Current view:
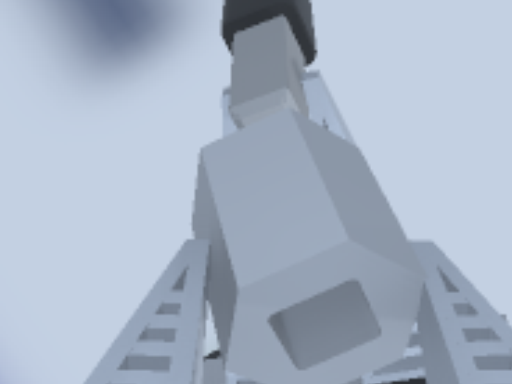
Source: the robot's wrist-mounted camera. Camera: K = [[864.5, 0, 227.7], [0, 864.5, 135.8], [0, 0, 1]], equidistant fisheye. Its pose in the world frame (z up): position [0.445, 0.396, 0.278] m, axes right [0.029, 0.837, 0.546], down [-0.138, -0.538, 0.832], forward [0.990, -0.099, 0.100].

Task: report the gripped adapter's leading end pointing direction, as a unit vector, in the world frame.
[0.89, 0.06, -0.46]
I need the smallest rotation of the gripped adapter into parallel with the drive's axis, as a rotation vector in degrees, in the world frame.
[5, -5, 9]
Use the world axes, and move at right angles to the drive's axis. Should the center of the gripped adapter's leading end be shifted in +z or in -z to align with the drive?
+z
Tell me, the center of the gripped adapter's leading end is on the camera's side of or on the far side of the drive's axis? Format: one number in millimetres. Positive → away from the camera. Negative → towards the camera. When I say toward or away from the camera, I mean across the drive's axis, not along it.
-5.6
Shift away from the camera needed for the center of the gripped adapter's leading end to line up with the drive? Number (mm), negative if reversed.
5.6
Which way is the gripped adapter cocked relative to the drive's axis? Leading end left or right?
left
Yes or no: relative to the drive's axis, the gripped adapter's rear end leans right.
yes
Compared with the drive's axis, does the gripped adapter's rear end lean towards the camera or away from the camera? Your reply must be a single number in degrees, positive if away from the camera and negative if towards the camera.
-0.4
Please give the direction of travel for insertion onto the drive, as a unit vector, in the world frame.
[0.90, 0.24, -0.36]
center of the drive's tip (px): x=270, y=129
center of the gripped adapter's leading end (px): x=274, y=185
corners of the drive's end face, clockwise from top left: x=234, y=117, x=284, y=98, x=305, y=141, x=256, y=158
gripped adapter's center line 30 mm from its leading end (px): x=321, y=311
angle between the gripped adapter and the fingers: 13.5 deg
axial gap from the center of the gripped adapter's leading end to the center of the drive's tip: 25.7 mm
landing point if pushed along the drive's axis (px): x=273, y=104
